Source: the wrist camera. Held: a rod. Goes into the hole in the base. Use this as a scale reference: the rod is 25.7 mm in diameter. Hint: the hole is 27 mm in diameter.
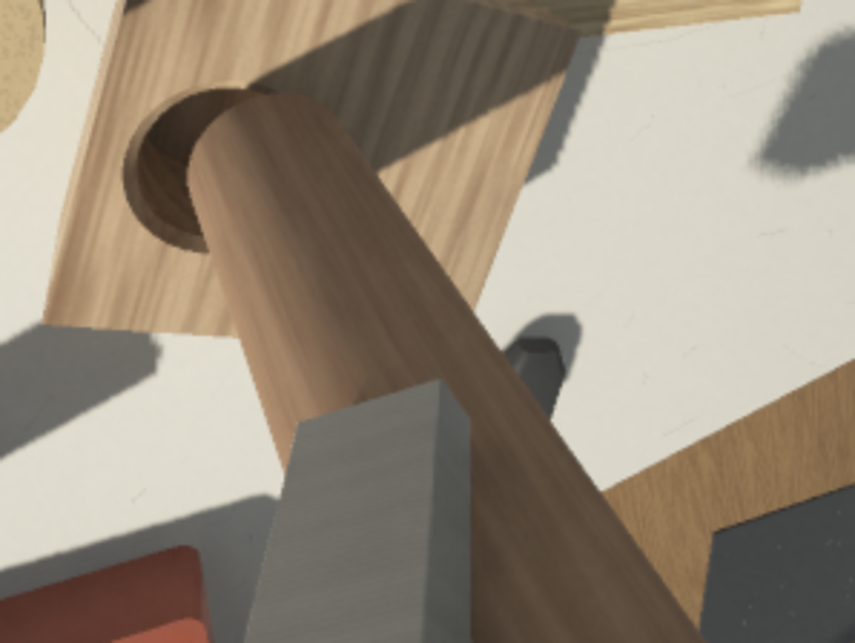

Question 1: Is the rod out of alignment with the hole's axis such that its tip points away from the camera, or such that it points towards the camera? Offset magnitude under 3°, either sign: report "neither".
towards
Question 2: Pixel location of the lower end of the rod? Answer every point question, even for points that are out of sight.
[268, 161]
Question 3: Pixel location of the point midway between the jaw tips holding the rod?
[465, 524]
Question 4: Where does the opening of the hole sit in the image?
[225, 169]
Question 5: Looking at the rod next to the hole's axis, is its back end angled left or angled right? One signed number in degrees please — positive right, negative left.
6
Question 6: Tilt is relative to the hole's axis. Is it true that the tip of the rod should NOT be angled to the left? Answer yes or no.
yes
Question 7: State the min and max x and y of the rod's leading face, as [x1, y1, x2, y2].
[196, 97, 336, 221]
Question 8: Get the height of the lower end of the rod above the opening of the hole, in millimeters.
1.7
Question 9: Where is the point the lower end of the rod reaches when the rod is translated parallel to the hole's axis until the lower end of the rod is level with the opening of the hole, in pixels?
[267, 156]
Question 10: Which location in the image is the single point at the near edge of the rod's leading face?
[255, 100]
